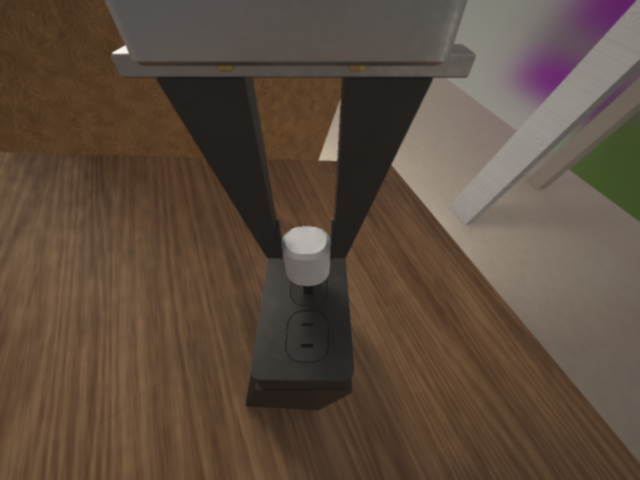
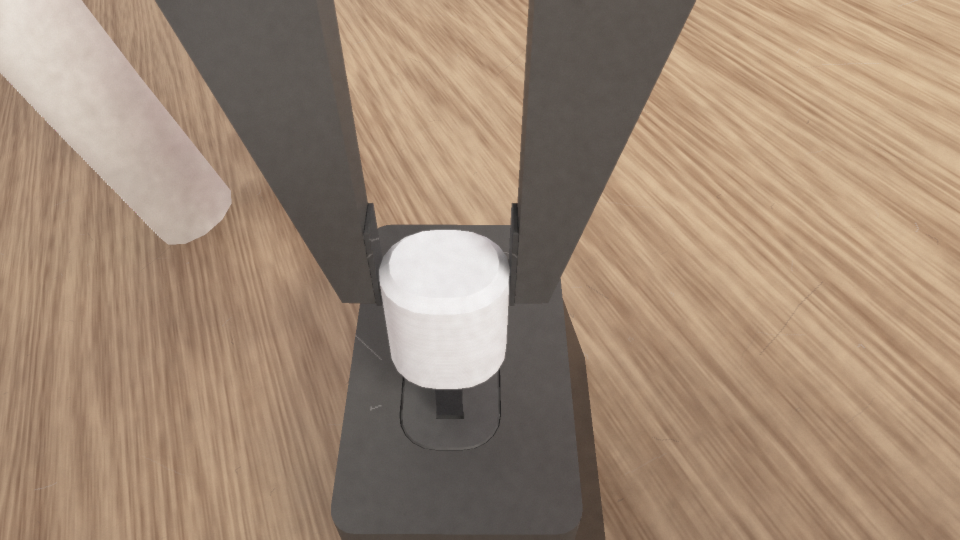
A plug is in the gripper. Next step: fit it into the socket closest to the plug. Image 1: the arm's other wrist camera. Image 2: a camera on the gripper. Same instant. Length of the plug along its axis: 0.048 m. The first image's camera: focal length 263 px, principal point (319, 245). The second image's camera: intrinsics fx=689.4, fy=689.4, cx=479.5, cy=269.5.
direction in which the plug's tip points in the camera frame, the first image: [0.00, 0.62, 0.79]
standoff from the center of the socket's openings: 0 mm
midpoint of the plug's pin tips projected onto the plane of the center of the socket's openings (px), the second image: (450, 392)
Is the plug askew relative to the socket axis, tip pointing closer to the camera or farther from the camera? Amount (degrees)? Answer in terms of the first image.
2° farther
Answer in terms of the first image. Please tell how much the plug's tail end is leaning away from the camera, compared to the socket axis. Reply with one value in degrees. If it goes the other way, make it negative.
-2
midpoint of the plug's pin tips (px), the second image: (450, 391)
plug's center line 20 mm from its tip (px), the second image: (448, 344)
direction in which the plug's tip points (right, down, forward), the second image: [0.00, 0.67, 0.74]
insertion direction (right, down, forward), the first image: [0.00, 0.65, 0.76]
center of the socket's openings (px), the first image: (309, 285)
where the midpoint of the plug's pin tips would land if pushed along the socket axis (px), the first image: (309, 285)
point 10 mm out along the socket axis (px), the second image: (449, 371)
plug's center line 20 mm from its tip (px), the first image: (307, 268)
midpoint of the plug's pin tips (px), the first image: (309, 284)
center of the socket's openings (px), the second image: (450, 392)
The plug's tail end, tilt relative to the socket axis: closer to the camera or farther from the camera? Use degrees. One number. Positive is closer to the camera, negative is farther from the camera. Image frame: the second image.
-2
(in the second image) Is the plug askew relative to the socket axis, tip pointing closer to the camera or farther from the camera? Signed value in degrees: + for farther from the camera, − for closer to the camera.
-2
